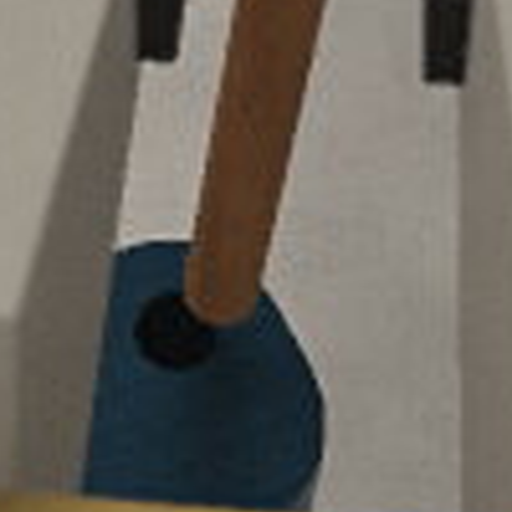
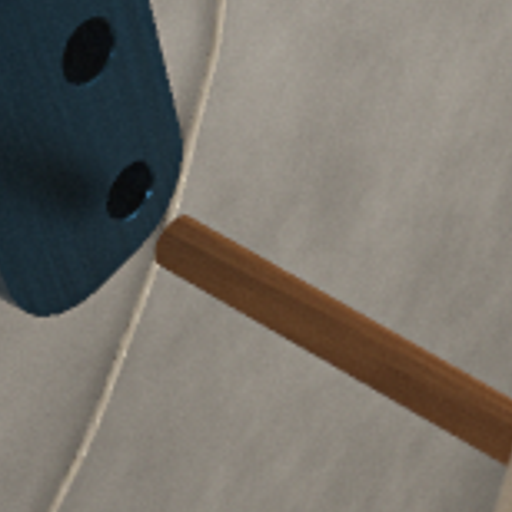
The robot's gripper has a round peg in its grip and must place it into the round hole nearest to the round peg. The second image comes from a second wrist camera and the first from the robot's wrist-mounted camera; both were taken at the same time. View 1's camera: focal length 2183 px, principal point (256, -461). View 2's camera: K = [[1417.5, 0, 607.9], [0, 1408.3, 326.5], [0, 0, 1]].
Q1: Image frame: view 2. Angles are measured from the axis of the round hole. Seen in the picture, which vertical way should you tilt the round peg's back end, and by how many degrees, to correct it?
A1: Up, 3°
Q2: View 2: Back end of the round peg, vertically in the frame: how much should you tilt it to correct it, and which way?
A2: 3°, up
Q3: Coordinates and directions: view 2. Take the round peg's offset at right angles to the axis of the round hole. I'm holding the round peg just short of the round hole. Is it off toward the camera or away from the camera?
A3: It's off away from the camera.
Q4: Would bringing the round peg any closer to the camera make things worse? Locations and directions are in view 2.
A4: No
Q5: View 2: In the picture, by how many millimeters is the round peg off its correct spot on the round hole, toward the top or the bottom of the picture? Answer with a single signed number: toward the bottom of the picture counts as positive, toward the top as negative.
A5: +2.7 mm
